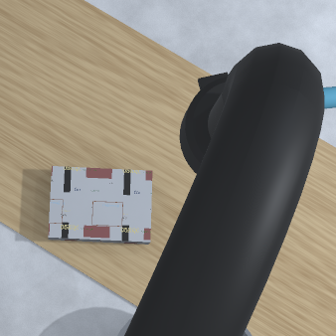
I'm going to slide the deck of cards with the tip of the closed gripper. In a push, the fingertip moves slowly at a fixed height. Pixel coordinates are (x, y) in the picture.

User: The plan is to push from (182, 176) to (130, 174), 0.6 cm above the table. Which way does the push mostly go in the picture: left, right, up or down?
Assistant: left

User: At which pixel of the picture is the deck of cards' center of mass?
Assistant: (100, 205)

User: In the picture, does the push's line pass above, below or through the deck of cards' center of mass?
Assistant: Above it

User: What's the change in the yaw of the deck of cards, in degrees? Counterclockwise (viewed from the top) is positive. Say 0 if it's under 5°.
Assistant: 16
